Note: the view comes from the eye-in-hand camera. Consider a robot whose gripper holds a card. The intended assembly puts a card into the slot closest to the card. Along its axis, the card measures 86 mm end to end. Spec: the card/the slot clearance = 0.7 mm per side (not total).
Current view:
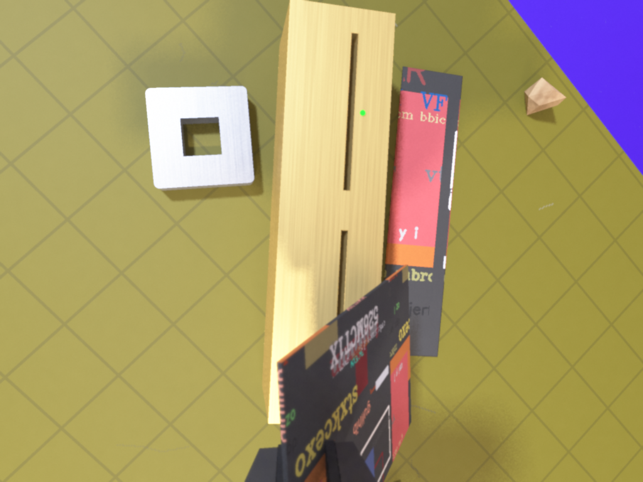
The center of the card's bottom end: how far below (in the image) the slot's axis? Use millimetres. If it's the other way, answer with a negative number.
10.1

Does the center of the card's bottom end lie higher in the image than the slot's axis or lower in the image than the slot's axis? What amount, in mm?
lower, 10.1 mm

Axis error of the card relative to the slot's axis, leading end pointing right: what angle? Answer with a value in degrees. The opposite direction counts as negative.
33.8

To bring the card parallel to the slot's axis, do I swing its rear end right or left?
right

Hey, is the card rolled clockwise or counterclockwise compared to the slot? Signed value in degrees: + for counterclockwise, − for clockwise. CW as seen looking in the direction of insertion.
4.9

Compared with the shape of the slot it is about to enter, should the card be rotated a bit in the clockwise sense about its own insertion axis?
Yes

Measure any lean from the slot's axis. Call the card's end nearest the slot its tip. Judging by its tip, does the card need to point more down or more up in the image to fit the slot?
down

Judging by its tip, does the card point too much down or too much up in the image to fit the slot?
up
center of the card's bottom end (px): [408, 344]
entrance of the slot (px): [340, 308]
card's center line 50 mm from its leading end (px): [359, 416]
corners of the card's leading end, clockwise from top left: [405, 268], [408, 268], [411, 417], [408, 417]
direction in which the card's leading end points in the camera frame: [0.40, -0.13, 0.91]
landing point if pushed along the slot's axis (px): [393, 334]
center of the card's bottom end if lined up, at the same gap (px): [350, 316]
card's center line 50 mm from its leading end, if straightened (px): [489, 398]
